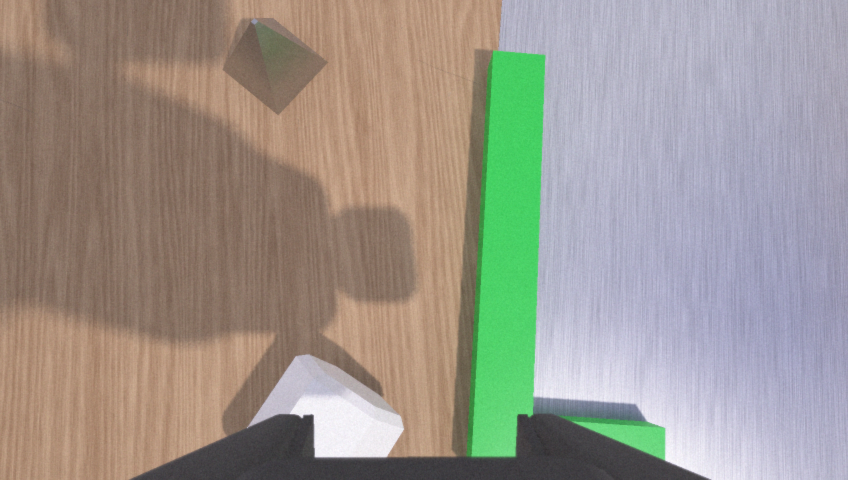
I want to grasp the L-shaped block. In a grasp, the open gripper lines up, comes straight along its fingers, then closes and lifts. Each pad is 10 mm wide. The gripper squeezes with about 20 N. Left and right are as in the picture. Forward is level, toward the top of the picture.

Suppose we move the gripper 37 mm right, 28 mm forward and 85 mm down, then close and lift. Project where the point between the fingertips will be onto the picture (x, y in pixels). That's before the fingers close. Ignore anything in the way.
[506, 319]

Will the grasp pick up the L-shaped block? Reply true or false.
true
